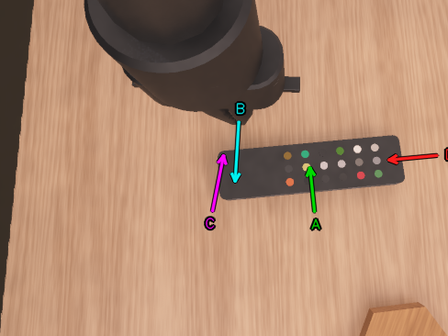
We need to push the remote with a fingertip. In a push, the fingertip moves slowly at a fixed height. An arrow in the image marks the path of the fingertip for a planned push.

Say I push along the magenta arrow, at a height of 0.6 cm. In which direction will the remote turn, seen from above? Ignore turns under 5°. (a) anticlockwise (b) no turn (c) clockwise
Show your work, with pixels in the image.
The push goes from [212, 210] to [223, 155].
In the image, it goes mostly up.
The center of mass is at [310, 168].
The push's line passes left of the center of mass.
Pushing up, left of the center of mass, turns it clockwise.
Answer: c
